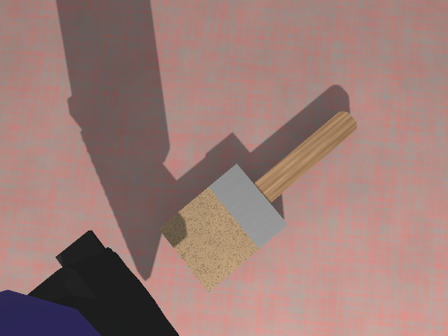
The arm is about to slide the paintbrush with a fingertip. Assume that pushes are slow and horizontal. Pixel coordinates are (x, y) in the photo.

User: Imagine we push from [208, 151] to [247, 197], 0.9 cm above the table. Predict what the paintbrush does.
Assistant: It slides along with almost no turn.
